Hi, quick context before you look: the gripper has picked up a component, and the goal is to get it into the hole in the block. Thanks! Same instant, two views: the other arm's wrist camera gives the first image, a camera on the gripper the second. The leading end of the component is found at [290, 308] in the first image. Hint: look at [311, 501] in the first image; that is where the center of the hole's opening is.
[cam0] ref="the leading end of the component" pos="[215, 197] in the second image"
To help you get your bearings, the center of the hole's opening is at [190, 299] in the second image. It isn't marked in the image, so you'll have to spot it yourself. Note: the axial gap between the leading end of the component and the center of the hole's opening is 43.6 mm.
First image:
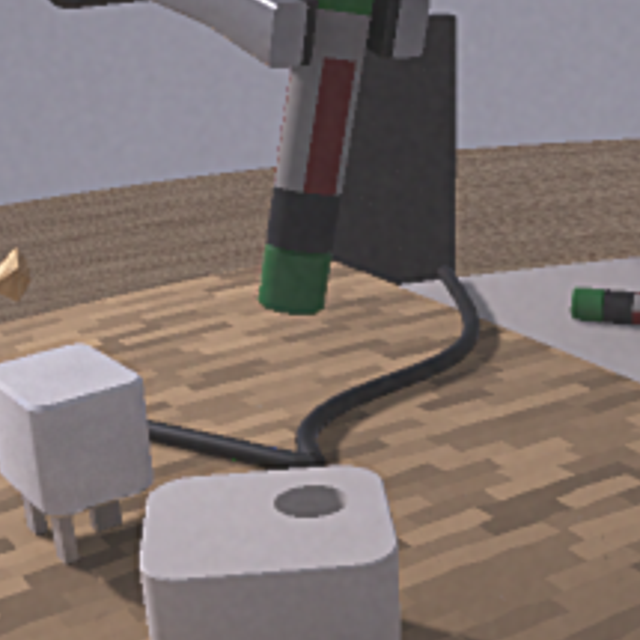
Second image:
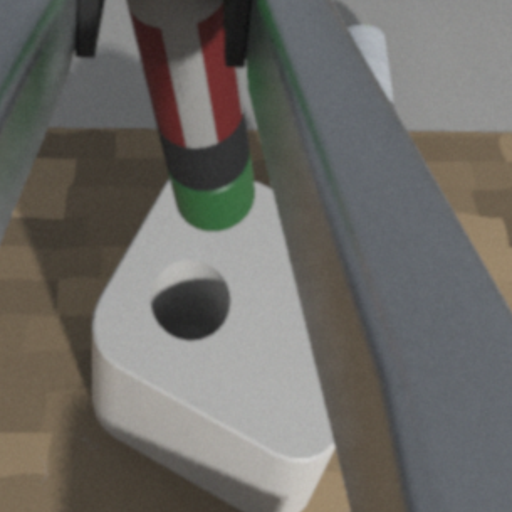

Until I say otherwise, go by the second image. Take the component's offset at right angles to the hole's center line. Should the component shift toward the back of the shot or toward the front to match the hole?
Toward the back
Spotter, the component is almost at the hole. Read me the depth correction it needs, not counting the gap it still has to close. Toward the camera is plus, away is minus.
-1.9 mm
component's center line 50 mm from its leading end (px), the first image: [326, 67]
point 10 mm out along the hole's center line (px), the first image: [308, 459]
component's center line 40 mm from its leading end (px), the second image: [187, 47]
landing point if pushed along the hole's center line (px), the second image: [197, 309]
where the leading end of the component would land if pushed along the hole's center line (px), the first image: [300, 499]
